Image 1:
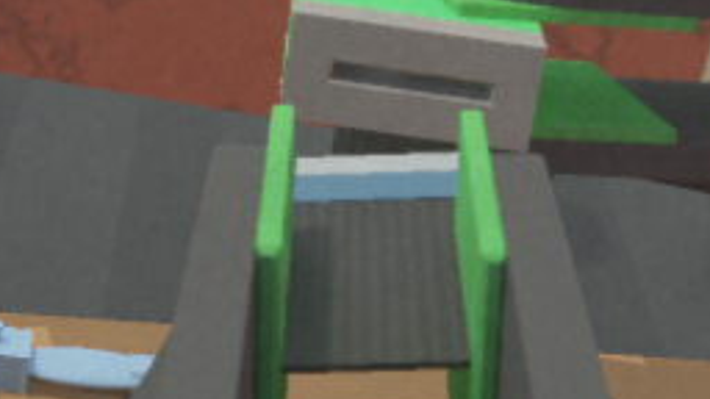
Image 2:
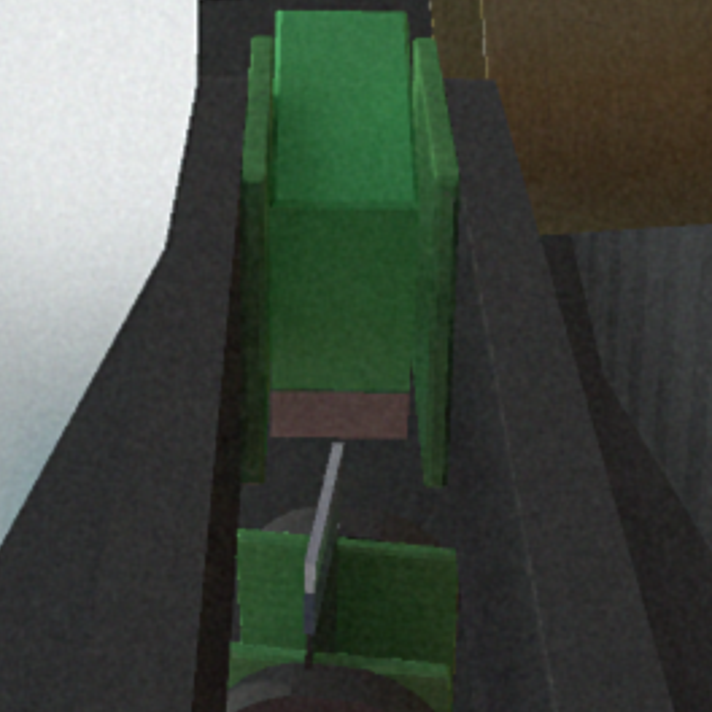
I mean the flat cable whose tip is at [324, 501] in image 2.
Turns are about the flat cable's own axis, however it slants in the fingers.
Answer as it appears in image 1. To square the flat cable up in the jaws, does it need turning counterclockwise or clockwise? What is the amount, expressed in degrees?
3.7° clockwise
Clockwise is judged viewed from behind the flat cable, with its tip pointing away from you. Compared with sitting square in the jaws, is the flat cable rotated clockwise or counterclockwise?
Counterclockwise
